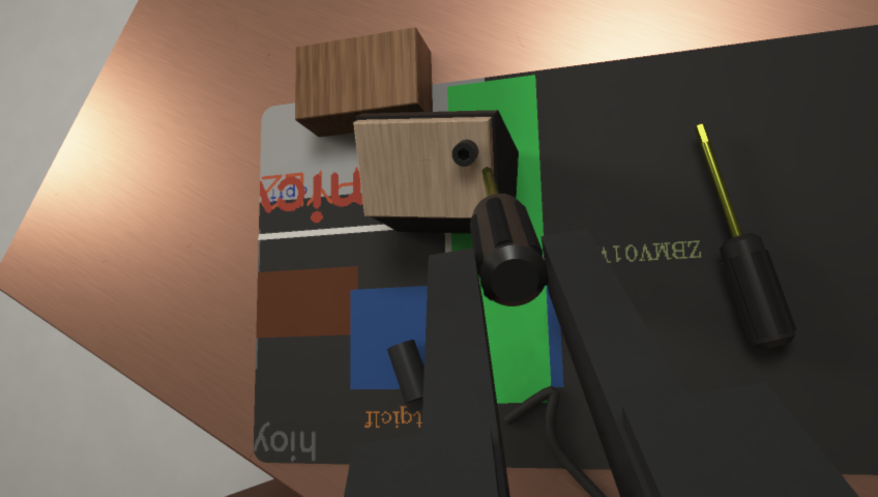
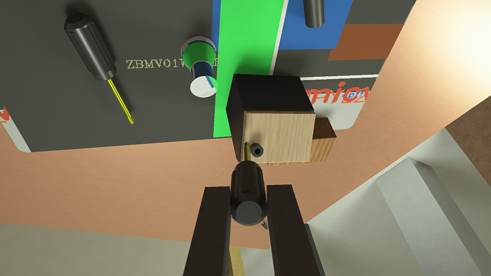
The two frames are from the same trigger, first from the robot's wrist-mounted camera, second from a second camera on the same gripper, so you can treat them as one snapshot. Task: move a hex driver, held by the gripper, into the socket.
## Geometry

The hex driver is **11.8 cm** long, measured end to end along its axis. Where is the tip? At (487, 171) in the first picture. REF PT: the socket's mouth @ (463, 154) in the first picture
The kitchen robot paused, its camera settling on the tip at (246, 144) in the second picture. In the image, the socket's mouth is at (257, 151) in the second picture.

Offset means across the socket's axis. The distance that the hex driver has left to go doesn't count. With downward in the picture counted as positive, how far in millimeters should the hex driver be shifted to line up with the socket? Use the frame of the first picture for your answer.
-7 mm
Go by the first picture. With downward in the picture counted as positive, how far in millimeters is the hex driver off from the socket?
+7 mm
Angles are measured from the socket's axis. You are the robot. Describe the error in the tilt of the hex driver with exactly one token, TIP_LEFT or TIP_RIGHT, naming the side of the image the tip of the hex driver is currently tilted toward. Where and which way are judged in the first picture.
TIP_LEFT
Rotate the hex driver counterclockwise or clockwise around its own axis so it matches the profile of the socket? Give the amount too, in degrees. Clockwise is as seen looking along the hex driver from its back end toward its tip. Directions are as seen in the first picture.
6 degrees clockwise
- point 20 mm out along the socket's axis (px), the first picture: (453, 165)
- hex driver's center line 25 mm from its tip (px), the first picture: (491, 187)
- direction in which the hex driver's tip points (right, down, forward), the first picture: [0.00, -0.38, 0.93]
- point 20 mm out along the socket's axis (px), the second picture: (264, 160)
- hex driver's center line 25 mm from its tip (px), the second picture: (247, 154)
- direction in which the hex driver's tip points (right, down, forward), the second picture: [0.00, -0.29, 0.96]
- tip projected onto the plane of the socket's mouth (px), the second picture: (246, 143)
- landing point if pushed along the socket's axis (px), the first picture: (487, 170)
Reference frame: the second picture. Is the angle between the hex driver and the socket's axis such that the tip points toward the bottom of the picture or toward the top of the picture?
down
